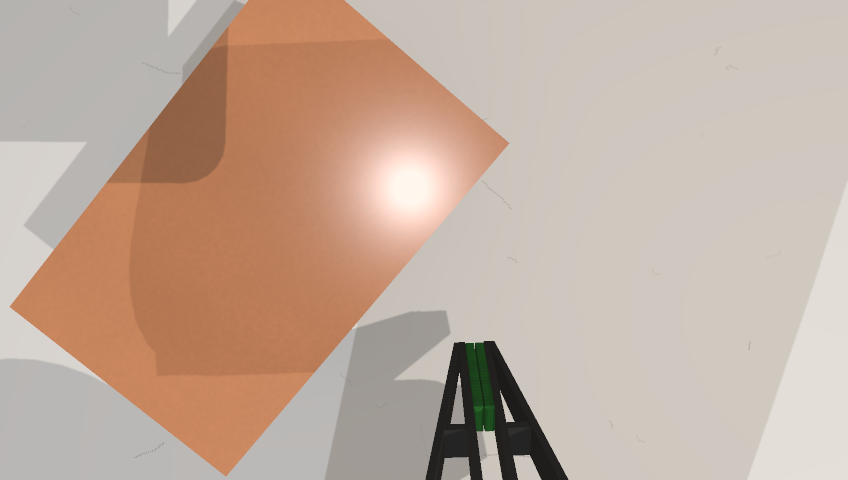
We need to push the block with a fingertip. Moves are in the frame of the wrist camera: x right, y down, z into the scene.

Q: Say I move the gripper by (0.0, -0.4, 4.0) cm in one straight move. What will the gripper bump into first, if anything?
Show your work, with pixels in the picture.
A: Path of the gripper's tip: (474, 353) to (463, 314)
Height above the table: 2.1 cm to -2.0 cm
After 2.1 cm, a finger hits the table at (454, 341).
Answer: The table
